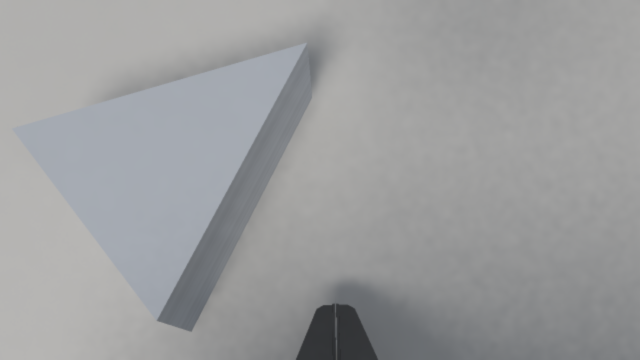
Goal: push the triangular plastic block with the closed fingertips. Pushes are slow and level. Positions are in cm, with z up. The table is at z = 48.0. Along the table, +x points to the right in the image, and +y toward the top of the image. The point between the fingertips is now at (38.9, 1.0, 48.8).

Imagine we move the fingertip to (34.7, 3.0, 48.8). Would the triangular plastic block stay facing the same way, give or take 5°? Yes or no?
No

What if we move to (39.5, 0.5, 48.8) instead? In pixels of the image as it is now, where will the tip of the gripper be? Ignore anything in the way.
(362, 337)
